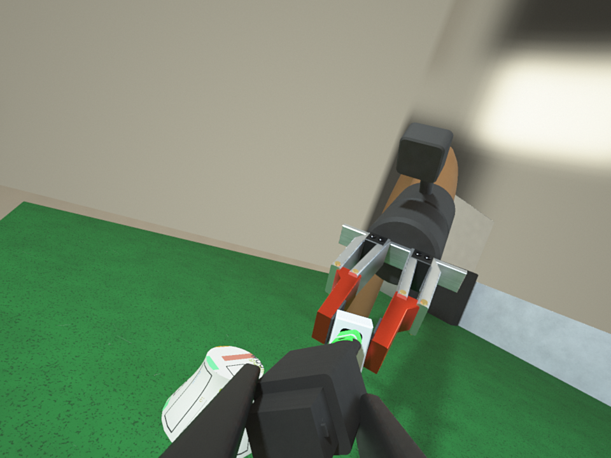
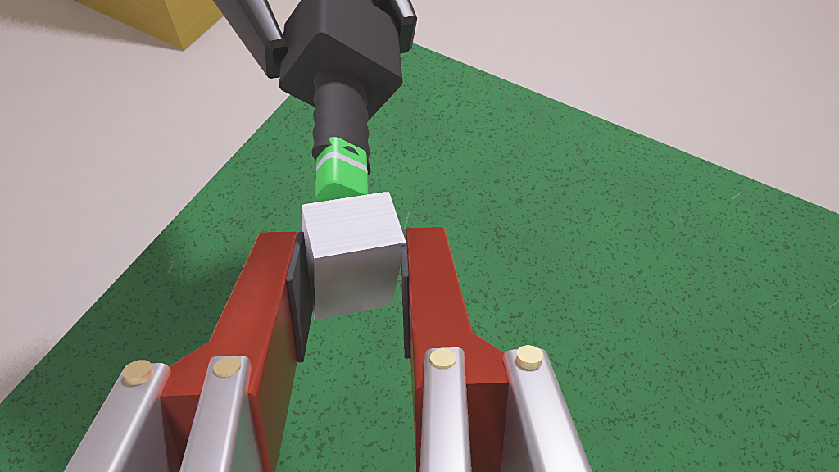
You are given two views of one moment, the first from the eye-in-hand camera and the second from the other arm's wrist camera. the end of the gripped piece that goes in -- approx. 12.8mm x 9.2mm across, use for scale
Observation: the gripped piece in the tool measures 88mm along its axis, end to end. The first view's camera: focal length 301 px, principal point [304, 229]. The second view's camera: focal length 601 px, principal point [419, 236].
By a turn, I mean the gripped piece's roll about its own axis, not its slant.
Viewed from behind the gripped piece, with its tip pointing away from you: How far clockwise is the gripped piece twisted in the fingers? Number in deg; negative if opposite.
-32

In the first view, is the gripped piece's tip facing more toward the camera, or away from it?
away

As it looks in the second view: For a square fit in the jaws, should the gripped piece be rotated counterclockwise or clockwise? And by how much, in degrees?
counterclockwise, 32°

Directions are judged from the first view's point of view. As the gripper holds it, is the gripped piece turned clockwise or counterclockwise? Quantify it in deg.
counterclockwise, 32°
